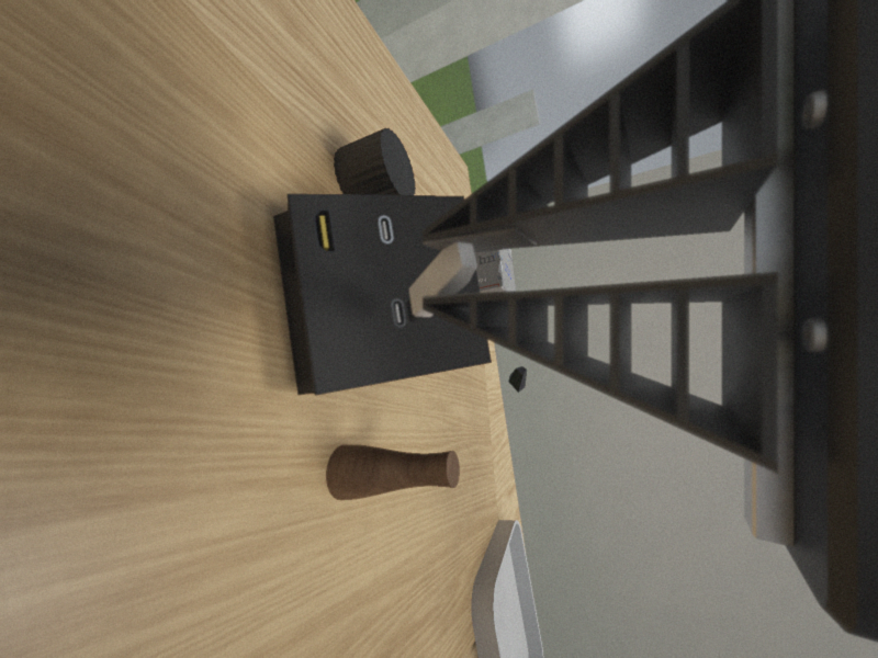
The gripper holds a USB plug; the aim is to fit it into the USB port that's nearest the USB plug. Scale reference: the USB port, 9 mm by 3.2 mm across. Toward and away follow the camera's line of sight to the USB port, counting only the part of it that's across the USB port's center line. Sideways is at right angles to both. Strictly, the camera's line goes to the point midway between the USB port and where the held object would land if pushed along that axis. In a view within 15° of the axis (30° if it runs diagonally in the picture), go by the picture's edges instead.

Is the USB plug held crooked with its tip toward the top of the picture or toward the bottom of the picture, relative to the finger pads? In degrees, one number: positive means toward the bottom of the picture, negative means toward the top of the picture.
+22
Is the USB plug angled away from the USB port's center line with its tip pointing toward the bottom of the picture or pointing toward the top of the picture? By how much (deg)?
10 degrees down
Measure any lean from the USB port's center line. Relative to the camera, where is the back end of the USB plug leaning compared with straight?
Away from the camera
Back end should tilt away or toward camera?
toward
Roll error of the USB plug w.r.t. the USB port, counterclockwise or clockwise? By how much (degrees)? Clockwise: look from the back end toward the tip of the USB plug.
7 degrees clockwise
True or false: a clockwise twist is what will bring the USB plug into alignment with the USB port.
False
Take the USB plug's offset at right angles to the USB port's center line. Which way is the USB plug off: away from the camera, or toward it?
away
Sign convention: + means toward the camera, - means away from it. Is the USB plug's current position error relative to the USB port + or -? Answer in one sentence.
The error is -.
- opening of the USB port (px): x=398, y=313
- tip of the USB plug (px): x=410, y=311
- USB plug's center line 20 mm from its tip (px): x=438, y=283
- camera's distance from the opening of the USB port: 13.5 cm
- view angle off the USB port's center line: 18 degrees
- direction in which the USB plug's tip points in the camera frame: [-0.47, 0.38, 0.79]
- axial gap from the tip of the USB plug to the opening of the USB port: 9.0 mm
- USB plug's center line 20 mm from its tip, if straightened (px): x=430, y=301
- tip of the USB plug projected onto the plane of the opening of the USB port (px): x=403, y=315
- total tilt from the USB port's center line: 19 degrees
